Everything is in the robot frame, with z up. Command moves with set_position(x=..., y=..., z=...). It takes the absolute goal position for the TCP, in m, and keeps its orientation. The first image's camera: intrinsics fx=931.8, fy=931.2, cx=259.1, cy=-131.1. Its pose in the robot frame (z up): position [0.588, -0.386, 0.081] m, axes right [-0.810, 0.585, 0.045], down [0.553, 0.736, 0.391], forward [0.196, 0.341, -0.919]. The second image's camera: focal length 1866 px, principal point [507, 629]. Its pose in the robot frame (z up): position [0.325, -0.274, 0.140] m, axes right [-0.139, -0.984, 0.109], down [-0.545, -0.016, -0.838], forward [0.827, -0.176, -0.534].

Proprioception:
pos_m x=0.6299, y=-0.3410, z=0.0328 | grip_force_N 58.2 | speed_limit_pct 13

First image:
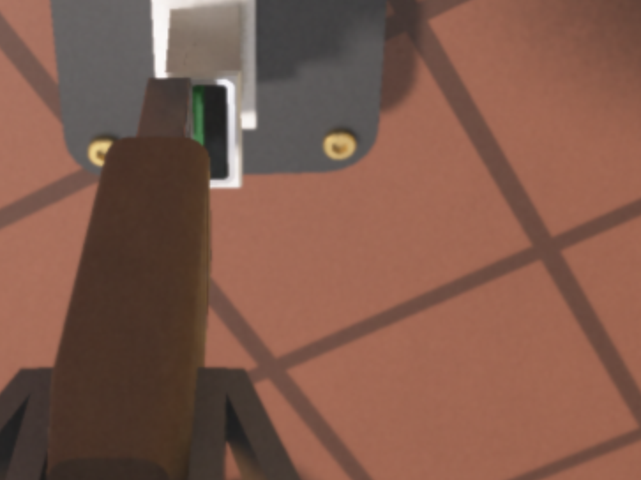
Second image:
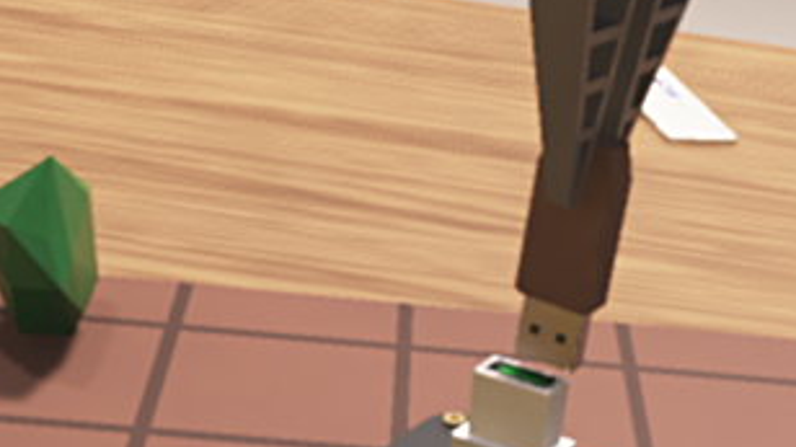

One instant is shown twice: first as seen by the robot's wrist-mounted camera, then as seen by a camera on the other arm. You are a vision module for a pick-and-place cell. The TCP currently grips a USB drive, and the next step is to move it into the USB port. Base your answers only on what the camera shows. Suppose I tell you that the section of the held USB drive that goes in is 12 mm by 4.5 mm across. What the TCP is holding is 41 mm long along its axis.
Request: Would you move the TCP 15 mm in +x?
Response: set_position(x=0.6449, y=-0.3410, z=0.0328)
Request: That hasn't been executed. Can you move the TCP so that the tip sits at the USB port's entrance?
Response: set_position(x=0.6291, y=-0.3365, z=0.0302)
